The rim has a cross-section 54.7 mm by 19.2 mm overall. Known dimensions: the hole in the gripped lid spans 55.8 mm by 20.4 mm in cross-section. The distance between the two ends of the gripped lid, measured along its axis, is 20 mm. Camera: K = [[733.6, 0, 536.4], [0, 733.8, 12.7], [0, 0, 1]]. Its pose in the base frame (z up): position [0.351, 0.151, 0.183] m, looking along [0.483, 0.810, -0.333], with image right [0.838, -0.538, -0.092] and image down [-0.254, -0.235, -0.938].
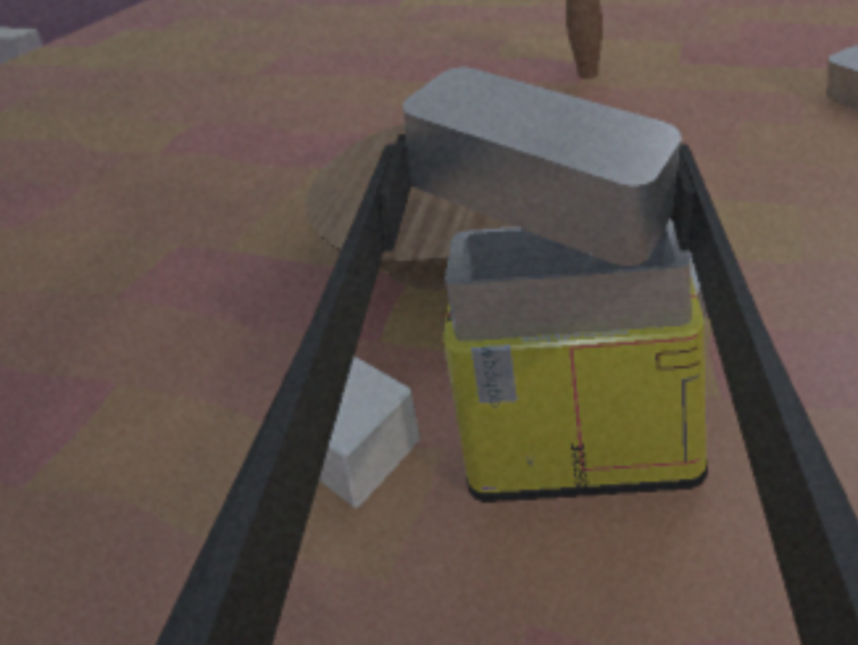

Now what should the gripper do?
Tilt the gripped lid's top 6 degrees left and 5 degrees away from the camera, pivoting on its leading end. Twist it 29 degrees counterclockwise, as seen from its top. Shift the gripped lid 5.5 mm right and 4.9 mm toward the camera. Then push it straight on.
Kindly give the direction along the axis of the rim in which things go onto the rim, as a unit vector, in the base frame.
[0.00, 0.00, -1.00]
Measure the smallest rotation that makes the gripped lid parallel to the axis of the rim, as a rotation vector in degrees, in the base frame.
[-7, -3, 0]
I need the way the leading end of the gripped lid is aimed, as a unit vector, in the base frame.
[-0.05, 0.12, -0.99]
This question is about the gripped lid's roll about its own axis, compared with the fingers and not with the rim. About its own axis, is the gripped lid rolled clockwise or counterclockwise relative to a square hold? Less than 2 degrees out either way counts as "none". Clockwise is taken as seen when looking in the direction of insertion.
clockwise
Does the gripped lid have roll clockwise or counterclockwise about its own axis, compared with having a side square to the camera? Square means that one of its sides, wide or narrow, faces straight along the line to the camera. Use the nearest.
clockwise
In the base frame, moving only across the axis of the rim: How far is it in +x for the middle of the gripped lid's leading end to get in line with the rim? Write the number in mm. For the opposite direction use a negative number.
+2.3
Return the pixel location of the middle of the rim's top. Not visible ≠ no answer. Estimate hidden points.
(566, 248)
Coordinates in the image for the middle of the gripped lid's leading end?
(536, 193)
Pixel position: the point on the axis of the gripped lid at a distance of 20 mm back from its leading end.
(537, 119)
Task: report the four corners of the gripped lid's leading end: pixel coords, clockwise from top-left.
(398, 182), (457, 131), (679, 204), (639, 274)
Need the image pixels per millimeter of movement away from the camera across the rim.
2.8
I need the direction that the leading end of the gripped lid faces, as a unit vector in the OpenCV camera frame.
[-0.01, 0.91, 0.41]
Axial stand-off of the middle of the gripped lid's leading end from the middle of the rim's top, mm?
12.3 mm
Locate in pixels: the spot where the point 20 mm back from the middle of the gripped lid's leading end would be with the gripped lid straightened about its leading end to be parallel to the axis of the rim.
(528, 116)
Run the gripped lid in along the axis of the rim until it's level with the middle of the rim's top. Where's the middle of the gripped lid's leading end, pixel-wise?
(541, 237)
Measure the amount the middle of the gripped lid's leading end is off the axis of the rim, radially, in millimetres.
7.4 mm
